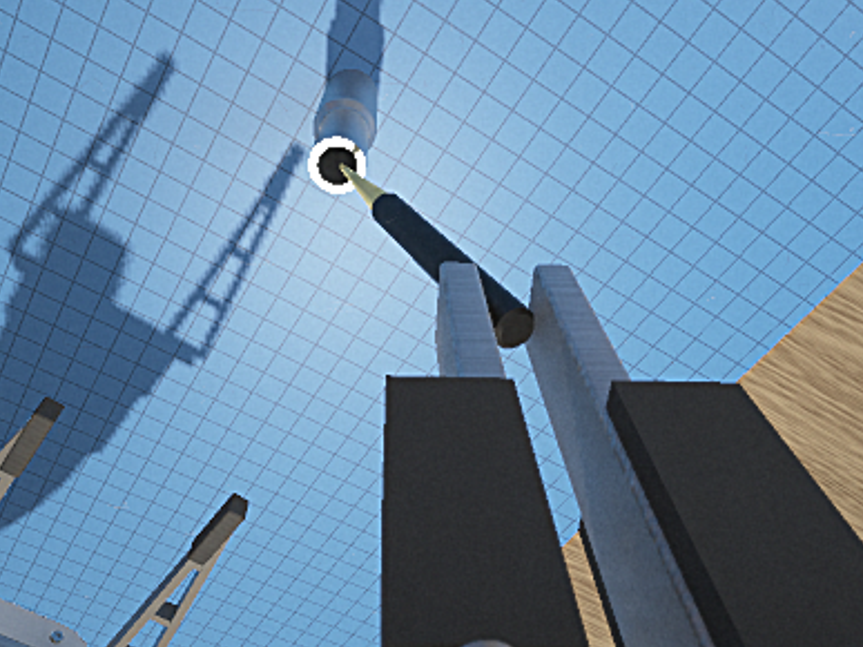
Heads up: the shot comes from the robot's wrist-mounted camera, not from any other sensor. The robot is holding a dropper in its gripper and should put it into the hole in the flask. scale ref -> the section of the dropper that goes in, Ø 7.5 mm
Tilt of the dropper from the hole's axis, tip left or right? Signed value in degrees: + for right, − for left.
-21

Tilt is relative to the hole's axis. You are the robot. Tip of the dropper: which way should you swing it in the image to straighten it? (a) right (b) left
a

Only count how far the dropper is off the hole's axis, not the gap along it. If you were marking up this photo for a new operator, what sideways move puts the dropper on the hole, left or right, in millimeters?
Left, 1 mm

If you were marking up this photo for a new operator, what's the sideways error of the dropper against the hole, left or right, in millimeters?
Right, 1 mm

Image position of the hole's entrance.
[337, 165]

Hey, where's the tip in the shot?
[341, 166]

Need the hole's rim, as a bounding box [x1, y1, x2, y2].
[316, 145, 357, 185]

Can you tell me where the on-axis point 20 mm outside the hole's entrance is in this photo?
[333, 186]

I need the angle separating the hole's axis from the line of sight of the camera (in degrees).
18

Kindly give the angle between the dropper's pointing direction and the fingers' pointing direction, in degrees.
22

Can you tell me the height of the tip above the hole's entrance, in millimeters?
1

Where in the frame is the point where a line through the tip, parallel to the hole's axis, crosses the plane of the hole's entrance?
[341, 164]

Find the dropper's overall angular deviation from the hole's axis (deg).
22
